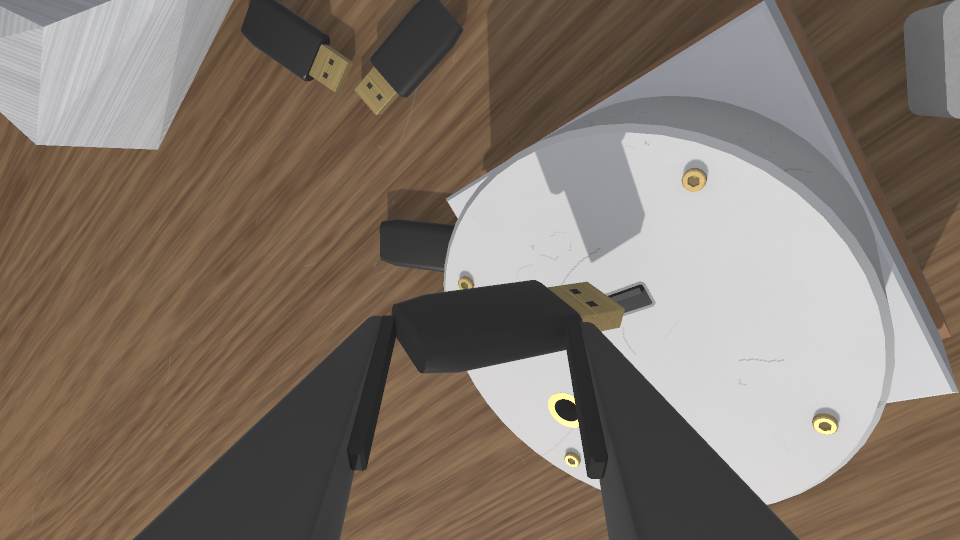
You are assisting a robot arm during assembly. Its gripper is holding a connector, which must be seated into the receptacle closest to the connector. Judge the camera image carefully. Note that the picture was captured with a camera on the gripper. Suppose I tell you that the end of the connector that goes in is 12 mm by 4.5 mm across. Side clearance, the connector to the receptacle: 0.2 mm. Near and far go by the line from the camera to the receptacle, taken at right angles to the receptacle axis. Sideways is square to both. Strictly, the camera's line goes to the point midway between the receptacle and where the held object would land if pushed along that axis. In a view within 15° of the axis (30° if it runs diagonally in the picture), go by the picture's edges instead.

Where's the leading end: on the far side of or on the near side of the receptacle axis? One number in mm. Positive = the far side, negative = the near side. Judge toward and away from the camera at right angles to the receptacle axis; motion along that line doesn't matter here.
-2
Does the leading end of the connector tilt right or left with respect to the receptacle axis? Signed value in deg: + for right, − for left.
+34
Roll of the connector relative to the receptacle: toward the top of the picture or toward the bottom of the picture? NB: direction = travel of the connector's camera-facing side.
down
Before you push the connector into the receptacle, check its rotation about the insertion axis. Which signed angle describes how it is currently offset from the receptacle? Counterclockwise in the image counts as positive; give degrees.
-39°
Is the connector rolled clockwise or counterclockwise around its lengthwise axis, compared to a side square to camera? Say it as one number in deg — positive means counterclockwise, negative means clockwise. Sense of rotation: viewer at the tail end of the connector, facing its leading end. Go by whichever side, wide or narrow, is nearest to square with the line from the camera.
-35
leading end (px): (603, 303)
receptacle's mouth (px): (621, 302)
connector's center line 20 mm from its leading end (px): (520, 317)
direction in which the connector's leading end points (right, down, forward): [0.89, -0.10, 0.45]
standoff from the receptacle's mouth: 8 mm
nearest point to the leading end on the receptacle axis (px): (611, 319)
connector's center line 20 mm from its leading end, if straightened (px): (568, 355)
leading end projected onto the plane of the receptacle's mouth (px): (614, 287)
